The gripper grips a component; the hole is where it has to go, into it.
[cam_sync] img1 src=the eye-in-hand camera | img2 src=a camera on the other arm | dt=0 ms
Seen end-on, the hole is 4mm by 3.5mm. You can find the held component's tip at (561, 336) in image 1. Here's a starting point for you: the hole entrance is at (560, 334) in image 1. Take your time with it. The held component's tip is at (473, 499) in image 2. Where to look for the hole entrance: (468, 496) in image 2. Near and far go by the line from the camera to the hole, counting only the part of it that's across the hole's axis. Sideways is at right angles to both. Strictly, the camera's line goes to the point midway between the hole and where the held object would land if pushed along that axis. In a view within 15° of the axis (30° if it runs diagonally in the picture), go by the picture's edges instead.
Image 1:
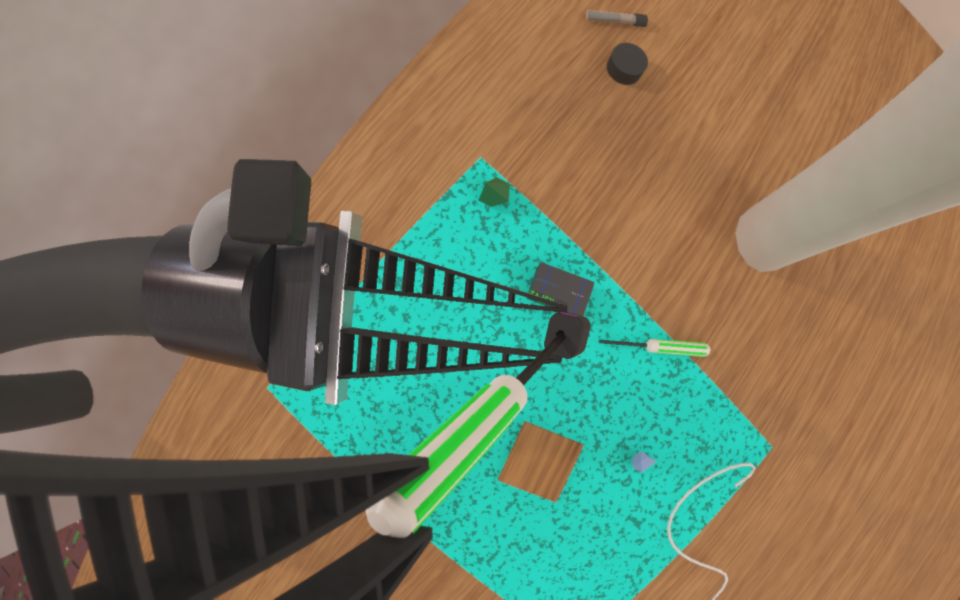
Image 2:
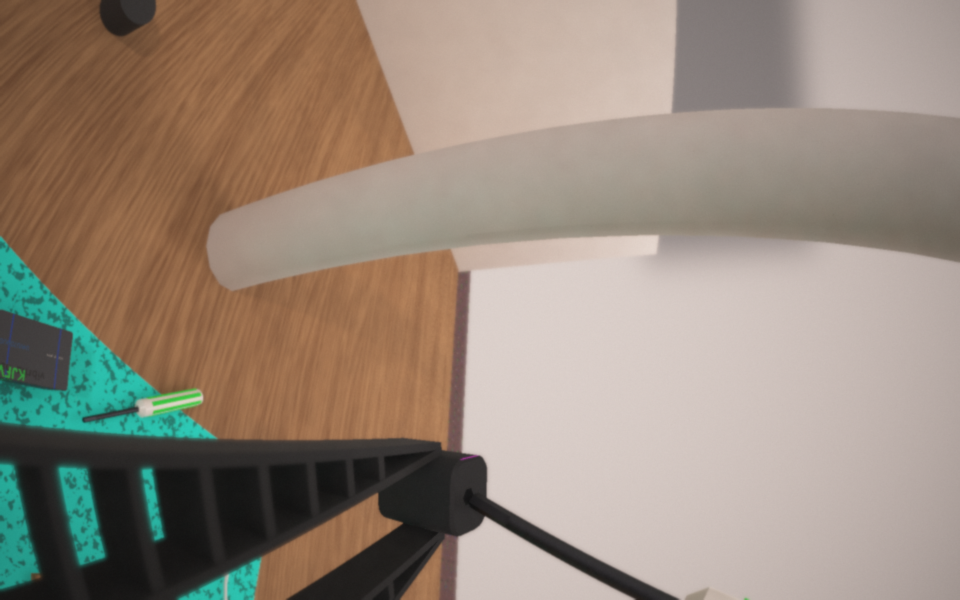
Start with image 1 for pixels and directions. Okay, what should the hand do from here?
Swing the component's back end 8° right and 18° toward the top of the picture, pivoting on its leading end. Twist it 5° clockwise, as seen from its back end. Shift the component 0.7 mm left and 0.9 mm toward the top of the picture. Then guide it straight in.
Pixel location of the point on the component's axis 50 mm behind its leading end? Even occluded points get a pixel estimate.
(509, 393)
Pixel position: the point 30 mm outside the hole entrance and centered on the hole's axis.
(542, 337)
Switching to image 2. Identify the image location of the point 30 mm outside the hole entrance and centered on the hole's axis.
(607, 517)
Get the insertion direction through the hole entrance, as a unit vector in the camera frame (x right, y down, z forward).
[-0.85, 0.05, 0.52]
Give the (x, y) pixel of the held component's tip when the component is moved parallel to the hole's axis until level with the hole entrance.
(470, 498)
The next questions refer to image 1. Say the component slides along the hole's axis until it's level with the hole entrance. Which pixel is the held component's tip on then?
(562, 336)
